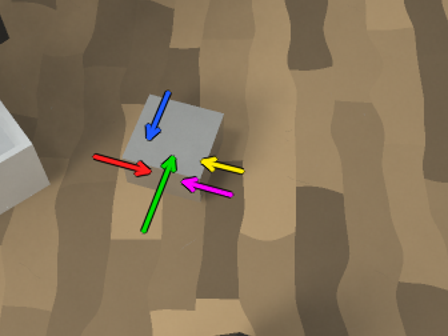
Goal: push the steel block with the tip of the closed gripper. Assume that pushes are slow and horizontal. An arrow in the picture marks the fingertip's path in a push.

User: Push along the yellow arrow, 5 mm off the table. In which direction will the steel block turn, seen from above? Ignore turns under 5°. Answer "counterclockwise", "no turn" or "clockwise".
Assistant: no turn
